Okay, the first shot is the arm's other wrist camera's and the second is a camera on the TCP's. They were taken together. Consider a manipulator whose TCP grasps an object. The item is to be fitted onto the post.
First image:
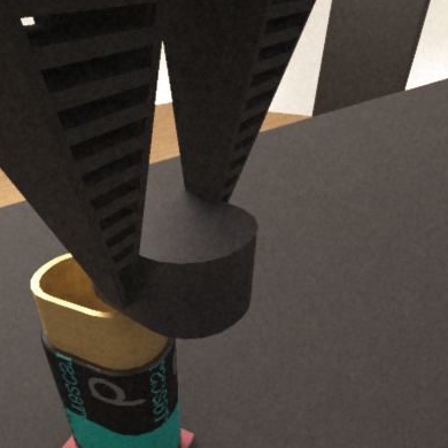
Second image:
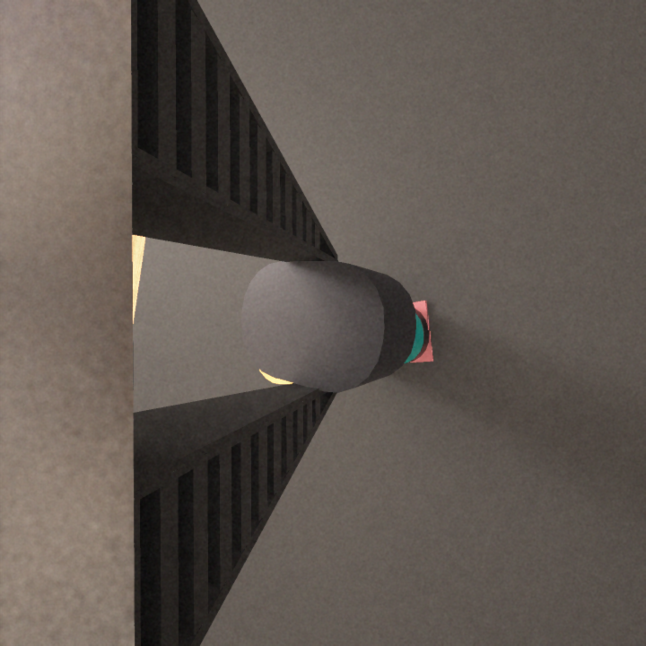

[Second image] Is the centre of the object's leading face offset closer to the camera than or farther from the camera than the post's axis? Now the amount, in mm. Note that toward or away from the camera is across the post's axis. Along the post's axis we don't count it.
closer, 19.4 mm
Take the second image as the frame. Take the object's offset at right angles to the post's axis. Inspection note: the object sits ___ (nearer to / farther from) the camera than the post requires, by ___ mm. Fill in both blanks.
Nearer to, 19.4 mm
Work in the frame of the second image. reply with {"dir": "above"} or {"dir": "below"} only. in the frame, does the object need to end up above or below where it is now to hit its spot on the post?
{"dir": "below"}
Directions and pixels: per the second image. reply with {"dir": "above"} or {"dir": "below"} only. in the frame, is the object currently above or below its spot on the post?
{"dir": "above"}
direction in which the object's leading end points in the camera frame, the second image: [0.57, -0.01, 0.82]
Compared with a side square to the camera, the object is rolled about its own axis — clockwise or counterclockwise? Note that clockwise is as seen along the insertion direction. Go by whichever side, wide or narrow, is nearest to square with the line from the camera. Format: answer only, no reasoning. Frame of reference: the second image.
clockwise
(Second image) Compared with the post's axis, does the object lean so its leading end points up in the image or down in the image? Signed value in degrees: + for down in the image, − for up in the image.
0
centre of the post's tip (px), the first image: (96, 280)
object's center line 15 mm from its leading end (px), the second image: (313, 323)
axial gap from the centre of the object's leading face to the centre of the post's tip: 0.2 mm
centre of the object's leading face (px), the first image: (168, 288)
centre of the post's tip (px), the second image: (294, 344)
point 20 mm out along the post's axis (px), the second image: (246, 349)
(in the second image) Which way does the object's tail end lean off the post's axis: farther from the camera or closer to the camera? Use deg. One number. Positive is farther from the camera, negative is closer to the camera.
0
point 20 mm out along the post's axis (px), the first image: (83, 212)
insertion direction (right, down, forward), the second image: [0.57, -0.01, 0.82]
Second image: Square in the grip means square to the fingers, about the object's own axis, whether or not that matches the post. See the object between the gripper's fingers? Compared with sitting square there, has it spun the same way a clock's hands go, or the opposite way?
It has spun the same way as a clock's hands, by 6°.
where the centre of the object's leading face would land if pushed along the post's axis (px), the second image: (344, 322)
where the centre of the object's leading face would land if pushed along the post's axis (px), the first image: (168, 289)
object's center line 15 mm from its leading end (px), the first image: (165, 236)
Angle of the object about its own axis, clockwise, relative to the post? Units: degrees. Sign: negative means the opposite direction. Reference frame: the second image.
14
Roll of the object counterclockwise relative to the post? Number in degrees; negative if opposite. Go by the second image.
-14
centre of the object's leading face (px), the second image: (344, 322)
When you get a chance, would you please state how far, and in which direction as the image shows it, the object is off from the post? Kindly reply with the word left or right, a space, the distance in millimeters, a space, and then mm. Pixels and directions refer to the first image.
right 18.5 mm
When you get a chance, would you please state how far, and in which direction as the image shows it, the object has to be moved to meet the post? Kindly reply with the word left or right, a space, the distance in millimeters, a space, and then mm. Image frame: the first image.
left 18.5 mm
